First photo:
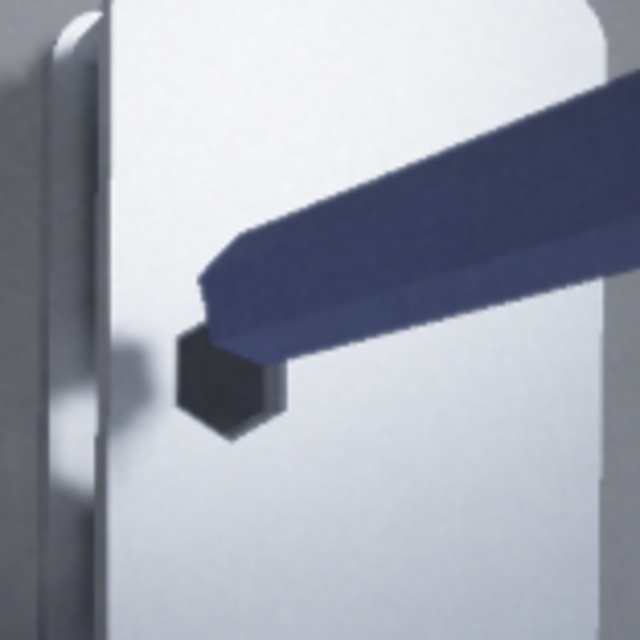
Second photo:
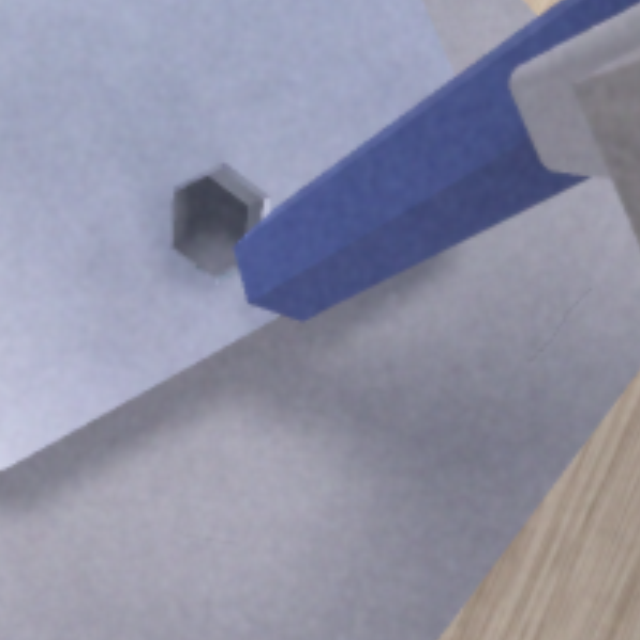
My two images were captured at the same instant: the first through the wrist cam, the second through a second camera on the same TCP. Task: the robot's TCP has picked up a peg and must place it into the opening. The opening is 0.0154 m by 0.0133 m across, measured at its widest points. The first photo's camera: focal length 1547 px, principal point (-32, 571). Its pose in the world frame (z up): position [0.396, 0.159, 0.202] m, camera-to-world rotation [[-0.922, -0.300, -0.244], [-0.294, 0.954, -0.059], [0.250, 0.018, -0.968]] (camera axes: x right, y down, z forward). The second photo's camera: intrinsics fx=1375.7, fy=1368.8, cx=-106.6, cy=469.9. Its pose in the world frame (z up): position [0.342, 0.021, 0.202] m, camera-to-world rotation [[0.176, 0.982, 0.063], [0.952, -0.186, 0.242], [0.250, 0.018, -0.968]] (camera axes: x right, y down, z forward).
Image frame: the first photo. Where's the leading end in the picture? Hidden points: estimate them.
(248, 301)
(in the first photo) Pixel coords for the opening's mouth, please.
(231, 373)
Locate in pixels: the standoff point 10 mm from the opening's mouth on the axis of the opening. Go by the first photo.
(267, 364)
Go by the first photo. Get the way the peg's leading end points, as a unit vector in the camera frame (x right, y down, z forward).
[-0.41, 0.03, 0.91]
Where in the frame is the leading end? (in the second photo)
(285, 266)
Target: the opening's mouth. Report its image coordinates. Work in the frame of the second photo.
(221, 222)
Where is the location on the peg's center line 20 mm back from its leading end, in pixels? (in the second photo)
(360, 220)
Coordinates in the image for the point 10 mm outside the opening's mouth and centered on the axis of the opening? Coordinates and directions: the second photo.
(257, 210)
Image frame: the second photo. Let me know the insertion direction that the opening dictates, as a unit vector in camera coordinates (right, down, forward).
[-0.25, -0.02, 0.97]
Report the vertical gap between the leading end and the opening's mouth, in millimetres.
20
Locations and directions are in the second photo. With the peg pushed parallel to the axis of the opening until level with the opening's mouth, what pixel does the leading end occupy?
(210, 284)
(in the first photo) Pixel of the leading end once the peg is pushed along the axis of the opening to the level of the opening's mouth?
(178, 326)
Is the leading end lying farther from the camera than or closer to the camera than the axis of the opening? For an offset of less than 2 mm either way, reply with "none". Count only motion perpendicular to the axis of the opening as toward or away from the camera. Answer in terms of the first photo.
closer
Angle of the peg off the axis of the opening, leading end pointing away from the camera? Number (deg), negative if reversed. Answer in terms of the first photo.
-10
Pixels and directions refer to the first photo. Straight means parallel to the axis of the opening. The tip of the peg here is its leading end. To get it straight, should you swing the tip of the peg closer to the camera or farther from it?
farther
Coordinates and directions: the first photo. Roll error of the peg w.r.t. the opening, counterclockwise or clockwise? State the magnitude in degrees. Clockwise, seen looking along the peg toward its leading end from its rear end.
14 deg counterclockwise
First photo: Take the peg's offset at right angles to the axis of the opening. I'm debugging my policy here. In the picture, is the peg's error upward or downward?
Upward
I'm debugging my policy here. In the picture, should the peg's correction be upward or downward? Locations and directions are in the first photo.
Downward
